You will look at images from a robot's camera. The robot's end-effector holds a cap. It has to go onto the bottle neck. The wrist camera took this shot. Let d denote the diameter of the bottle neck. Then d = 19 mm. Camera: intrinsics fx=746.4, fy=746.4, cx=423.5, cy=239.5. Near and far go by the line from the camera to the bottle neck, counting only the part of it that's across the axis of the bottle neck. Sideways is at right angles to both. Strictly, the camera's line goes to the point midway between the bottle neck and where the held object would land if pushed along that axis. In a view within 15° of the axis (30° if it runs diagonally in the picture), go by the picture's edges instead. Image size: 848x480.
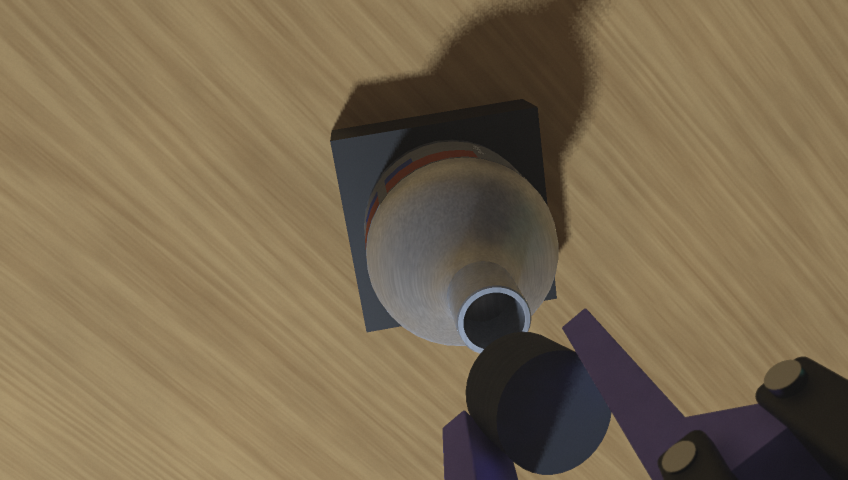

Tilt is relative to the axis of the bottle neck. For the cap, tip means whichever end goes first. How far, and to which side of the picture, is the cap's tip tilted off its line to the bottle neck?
15° to the left
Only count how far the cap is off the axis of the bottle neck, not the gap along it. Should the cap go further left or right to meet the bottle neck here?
right
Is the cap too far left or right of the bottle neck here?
left
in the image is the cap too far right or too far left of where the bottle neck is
too far left
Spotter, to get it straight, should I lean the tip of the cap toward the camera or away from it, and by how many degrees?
Toward the camera, 6°
